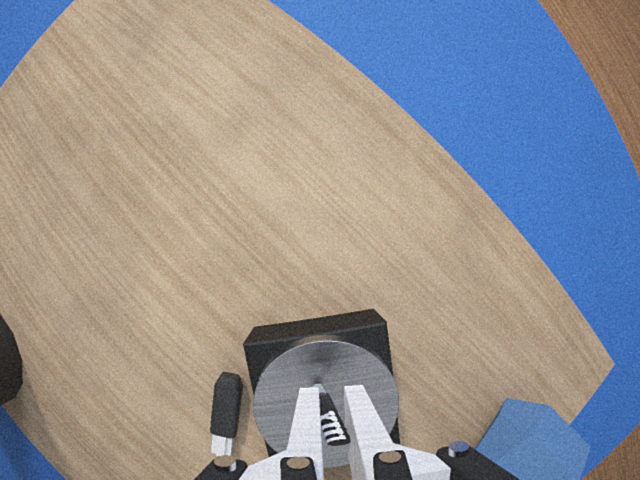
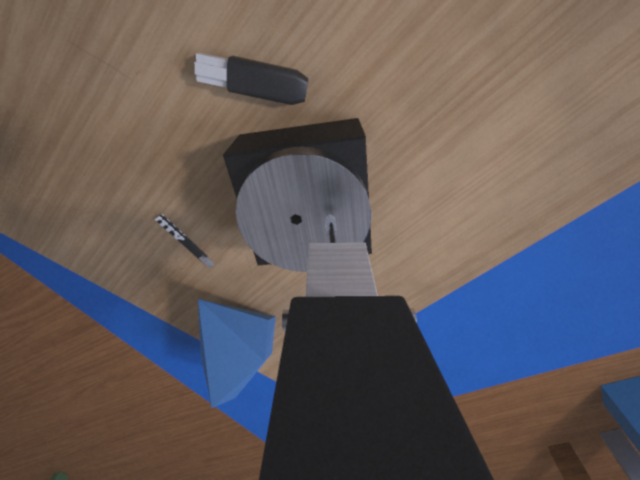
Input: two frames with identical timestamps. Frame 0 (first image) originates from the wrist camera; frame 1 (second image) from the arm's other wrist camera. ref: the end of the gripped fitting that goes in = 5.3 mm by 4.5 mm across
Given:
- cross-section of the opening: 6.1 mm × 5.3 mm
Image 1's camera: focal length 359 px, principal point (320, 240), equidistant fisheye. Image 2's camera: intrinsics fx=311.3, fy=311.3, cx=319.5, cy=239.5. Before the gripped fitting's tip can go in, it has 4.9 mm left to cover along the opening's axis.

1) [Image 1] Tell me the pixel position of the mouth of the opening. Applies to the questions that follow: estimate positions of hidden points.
(325, 416)

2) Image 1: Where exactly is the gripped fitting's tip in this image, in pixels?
(317, 388)

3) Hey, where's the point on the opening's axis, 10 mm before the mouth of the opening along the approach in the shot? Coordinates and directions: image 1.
(326, 427)

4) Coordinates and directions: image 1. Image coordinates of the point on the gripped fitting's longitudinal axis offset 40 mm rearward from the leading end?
(334, 430)

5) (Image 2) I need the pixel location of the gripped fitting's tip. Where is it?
(330, 218)

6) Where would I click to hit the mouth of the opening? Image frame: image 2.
(296, 219)

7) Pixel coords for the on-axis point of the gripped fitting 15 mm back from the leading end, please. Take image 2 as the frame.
(332, 240)

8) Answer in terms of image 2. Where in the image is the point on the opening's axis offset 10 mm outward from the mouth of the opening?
(294, 230)

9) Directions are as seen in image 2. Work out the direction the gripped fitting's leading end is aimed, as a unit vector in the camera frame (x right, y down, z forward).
[-0.05, -0.65, 0.76]

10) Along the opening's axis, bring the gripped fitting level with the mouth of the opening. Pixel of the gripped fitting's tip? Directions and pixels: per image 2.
(329, 213)

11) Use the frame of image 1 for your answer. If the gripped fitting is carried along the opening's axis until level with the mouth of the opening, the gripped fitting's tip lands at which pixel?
(317, 384)

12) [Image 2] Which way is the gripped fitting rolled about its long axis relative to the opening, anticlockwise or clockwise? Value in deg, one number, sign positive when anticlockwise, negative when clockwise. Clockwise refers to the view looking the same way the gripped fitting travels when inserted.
-7

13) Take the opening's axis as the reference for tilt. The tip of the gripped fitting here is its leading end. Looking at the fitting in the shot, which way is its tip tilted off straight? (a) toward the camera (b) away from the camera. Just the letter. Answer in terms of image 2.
a

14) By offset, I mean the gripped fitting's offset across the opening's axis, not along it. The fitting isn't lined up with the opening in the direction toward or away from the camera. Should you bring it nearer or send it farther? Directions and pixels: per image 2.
Farther

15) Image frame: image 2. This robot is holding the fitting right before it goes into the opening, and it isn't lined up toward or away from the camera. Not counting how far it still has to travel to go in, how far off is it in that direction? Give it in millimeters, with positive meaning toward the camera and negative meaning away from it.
+4.3 mm

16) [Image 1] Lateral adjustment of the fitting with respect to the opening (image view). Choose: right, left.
Right

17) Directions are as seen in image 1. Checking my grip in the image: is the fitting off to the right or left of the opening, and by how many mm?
Left, 2.5 mm

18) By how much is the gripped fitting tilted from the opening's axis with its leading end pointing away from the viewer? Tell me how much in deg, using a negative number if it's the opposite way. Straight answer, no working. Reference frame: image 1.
3
